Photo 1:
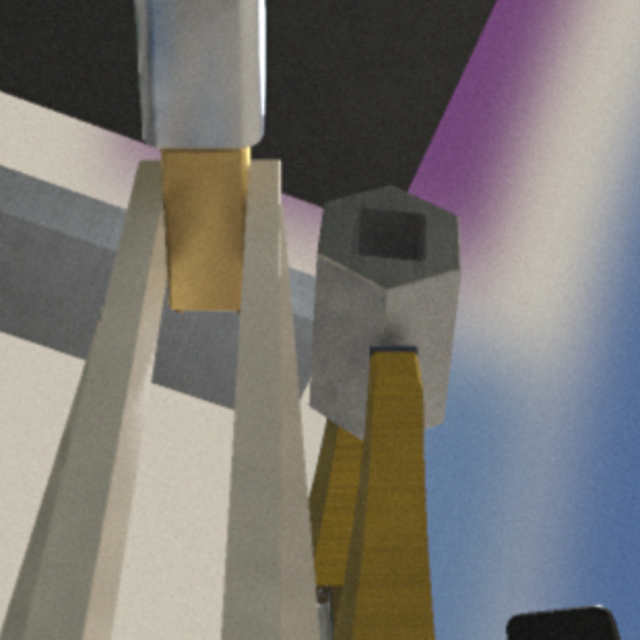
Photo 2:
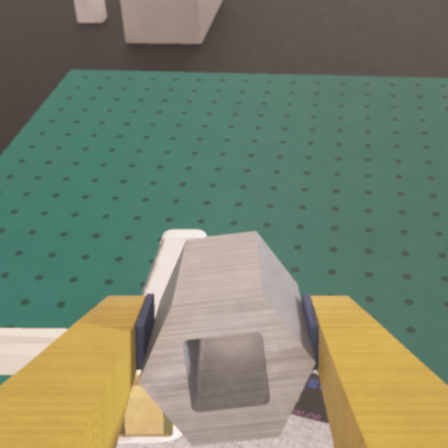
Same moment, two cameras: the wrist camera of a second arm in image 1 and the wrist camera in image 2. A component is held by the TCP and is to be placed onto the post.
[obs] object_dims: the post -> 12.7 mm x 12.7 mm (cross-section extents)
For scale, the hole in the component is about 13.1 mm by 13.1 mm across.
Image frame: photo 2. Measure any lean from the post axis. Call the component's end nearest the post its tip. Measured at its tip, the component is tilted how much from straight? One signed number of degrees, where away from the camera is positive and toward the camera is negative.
-2°
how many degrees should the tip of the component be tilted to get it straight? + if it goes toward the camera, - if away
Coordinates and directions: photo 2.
-2°
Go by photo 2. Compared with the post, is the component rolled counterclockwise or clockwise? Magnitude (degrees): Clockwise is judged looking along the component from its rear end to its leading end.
7 degrees counterclockwise
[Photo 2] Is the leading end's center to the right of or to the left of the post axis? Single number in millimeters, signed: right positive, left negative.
13.9
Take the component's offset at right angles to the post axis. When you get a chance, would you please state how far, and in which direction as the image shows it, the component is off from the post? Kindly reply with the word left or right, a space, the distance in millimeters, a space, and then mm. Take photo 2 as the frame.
right 13.9 mm
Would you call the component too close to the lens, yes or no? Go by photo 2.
Yes
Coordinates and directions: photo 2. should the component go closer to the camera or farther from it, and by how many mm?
farther from the camera, 33.8 mm
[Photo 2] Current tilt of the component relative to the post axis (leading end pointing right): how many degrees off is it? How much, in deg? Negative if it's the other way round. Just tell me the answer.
0
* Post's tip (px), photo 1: [211, 290]
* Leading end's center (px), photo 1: [389, 233]
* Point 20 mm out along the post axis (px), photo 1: [214, 383]
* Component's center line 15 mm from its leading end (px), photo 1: [384, 298]
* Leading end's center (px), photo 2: [228, 291]
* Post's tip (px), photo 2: [143, 415]
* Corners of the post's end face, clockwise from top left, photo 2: [120, 394], [166, 394], [167, 437], [121, 437]
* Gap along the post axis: 4.4 mm
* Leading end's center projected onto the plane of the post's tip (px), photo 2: [228, 284]
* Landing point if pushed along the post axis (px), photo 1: [390, 213]
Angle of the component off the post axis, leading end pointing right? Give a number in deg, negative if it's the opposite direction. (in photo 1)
2
